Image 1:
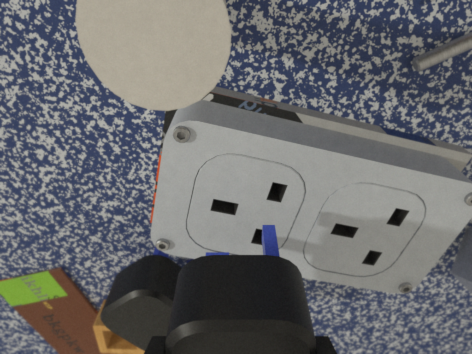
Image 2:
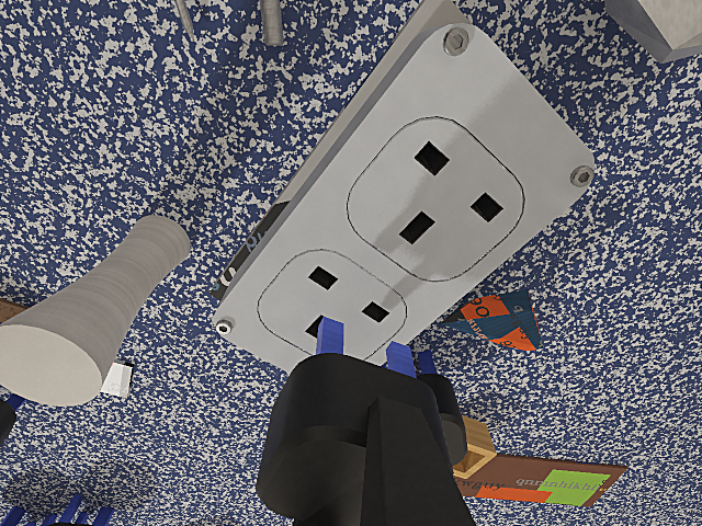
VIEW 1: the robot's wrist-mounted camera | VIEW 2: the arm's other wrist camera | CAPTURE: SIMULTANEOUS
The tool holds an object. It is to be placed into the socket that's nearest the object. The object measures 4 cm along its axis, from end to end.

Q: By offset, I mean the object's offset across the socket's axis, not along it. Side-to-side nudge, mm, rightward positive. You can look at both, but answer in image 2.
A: -6.5 mm

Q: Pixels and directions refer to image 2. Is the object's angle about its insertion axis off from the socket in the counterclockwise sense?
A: Yes.

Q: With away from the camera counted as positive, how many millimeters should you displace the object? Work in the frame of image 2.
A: -4.8 mm

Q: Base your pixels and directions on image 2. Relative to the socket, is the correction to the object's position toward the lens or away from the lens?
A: Toward the lens
